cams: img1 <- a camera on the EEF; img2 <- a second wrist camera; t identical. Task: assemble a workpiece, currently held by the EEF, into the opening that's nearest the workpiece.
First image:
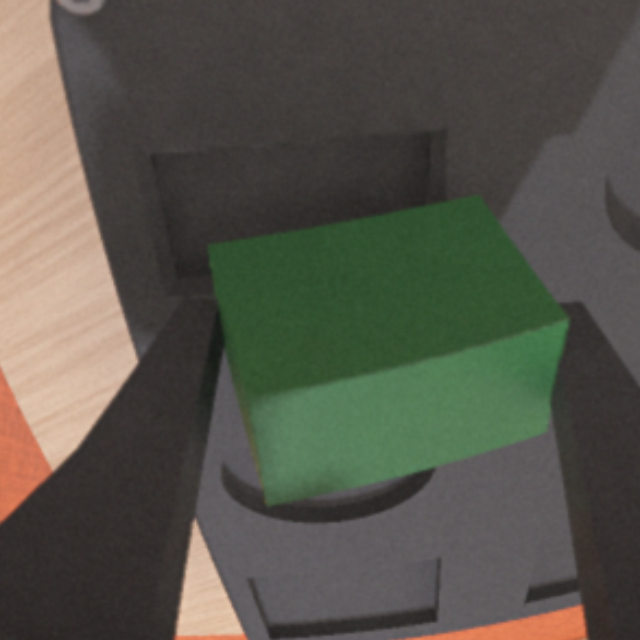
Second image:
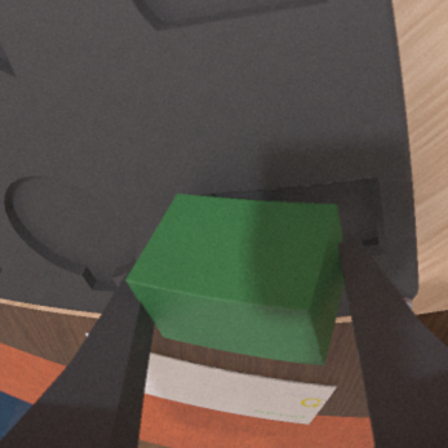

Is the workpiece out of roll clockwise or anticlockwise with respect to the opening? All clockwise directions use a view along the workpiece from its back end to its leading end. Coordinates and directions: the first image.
clockwise

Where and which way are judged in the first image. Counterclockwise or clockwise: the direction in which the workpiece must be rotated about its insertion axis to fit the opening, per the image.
counterclockwise
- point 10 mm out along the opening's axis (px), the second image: (294, 257)
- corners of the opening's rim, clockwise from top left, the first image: (148, 162), (432, 140), (431, 265), (176, 287)

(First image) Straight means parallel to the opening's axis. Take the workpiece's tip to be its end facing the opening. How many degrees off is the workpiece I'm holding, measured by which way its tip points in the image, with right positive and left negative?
-10°

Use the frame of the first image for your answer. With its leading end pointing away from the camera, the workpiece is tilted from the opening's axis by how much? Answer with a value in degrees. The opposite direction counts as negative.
1

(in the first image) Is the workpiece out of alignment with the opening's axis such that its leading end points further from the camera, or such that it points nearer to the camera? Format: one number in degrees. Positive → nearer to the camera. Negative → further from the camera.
-1
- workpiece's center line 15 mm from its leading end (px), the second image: (243, 283)
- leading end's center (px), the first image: (349, 281)

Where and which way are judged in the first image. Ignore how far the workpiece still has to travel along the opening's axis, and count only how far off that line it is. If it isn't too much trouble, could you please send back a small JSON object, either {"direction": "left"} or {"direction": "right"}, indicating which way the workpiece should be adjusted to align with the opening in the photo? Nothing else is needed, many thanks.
{"direction": "left"}

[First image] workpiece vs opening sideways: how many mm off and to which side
6.1 mm, right
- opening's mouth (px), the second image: (297, 227)
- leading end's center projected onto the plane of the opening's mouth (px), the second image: (266, 212)
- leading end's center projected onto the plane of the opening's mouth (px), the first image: (344, 248)
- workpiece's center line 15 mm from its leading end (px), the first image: (383, 356)
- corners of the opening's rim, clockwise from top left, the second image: (209, 199), (370, 183), (379, 250), (235, 261)
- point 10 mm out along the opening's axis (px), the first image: (302, 268)

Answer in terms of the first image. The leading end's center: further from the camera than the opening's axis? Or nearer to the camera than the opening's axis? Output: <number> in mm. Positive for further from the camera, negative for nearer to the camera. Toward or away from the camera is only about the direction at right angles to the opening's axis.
6.6

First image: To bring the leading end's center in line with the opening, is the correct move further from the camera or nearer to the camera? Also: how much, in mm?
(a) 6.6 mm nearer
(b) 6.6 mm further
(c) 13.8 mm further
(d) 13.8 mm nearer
a
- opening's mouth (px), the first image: (297, 220)
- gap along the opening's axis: 7.1 mm
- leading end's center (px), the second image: (263, 233)
